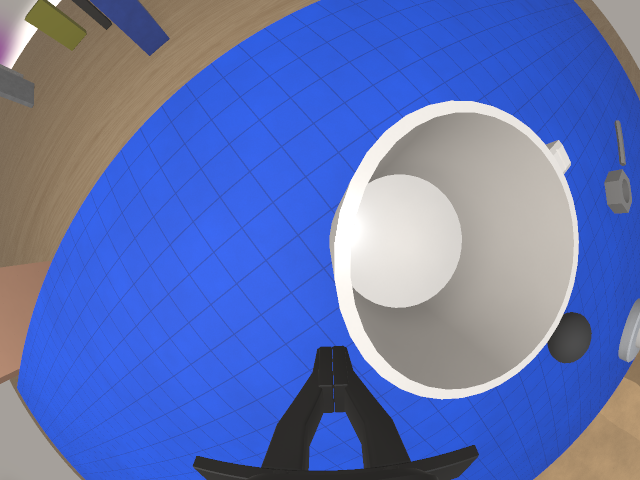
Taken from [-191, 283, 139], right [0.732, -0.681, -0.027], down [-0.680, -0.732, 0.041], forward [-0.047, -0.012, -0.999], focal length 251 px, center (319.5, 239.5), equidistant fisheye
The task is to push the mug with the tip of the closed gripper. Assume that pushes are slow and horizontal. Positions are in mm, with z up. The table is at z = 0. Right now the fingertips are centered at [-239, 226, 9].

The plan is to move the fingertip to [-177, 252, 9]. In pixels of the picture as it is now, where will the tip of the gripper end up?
[386, 255]

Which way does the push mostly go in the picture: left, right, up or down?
up

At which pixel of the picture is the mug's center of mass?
[435, 237]

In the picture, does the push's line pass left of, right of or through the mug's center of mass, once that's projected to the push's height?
Left of it

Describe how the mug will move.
It slides, and turns clockwise by about 10° (seen from above).
